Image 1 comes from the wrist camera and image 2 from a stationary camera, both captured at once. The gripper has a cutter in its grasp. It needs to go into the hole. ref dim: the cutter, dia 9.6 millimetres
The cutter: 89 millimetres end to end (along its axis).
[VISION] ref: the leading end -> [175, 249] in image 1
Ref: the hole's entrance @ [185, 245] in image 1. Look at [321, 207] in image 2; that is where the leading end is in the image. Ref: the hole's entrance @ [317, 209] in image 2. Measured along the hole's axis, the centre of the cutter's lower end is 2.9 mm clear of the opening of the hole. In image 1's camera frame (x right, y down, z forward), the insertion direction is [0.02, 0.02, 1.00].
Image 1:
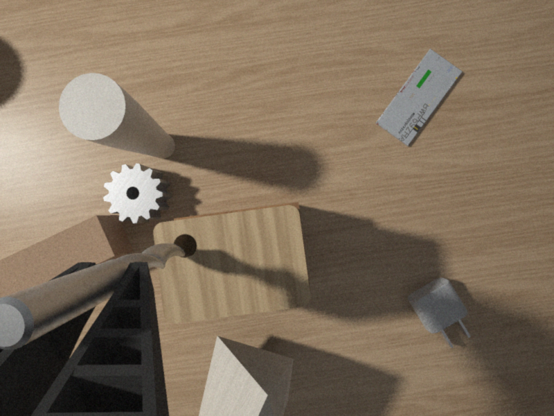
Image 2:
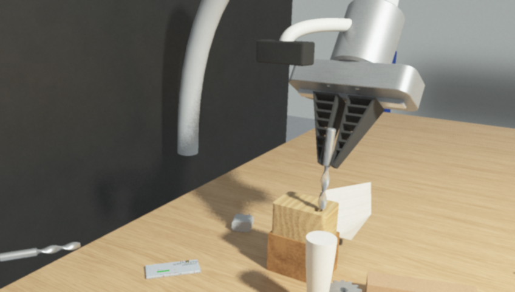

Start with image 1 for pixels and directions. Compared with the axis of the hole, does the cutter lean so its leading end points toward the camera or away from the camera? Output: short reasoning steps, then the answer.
If it were straight, the cutter would be seen about 18° from end-on
It's seen about 21° from end-on
Its tail end leans 21 - 18 = 3° away from the camera, so its leading end points toward the camera
So: toward
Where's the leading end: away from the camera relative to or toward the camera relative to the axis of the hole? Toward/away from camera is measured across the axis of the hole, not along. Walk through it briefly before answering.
Image 1: leading end at [175, 249], hole at [185, 245]
Image 2: leading end at [321, 207], hole at [317, 209]
Let g be the gap along the axis, d the offset away from image 1's camera, and s the offset downward in image 1
s ≈ 0.3 mm
In image 1 it looks 4.3 mm out along the axis: 0.29 g + 0.96 d = 4.3
In image 2 it looks 2.5 mm out along the axis: 0.92 g - 0.08 d + 0.39 s = 2.5
Solving: g = 2.9 mm, d = 3.6 mm
So: away
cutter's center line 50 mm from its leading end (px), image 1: [115, 275]
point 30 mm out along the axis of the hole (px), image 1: [160, 253]
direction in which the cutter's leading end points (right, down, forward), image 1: [0.05, -0.03, 1.00]
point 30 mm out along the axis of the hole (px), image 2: [319, 184]
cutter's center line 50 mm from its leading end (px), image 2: [326, 164]
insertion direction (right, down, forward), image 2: [-0.03, 0.96, 0.28]
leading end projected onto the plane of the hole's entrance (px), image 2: [321, 210]
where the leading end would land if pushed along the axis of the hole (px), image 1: [177, 249]
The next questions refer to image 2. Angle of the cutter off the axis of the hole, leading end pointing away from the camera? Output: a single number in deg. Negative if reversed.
-2
